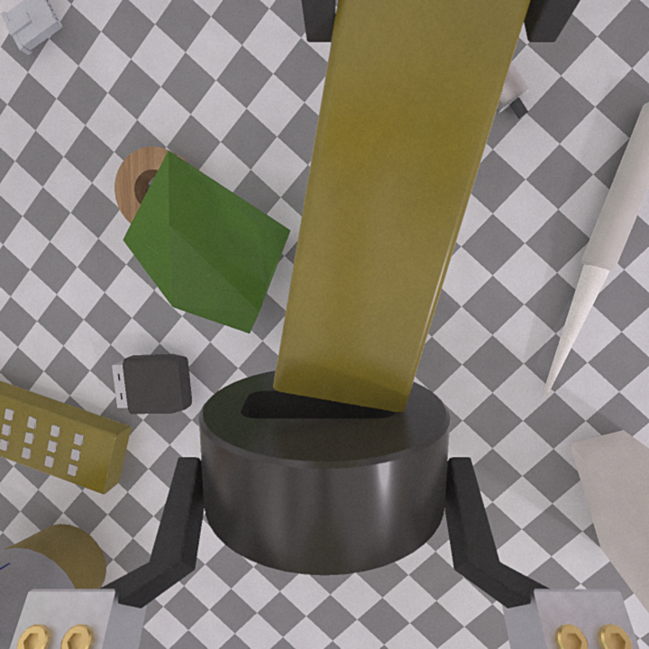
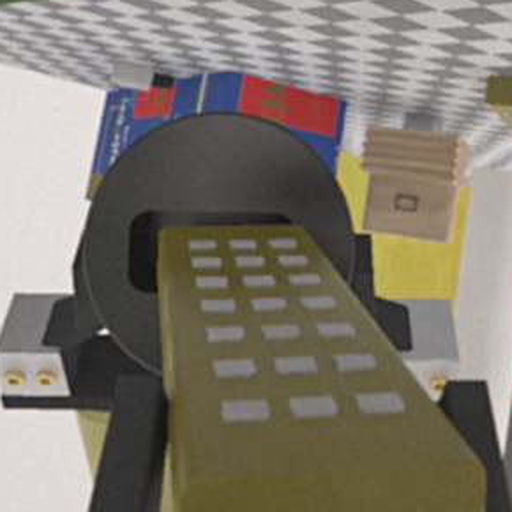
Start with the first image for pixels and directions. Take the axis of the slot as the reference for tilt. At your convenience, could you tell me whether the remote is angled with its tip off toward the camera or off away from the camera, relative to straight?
Away
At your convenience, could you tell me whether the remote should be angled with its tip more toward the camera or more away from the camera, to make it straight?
Toward
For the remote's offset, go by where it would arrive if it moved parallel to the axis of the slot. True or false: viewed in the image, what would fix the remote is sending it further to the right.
False
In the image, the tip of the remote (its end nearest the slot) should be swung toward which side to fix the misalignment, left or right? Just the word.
right
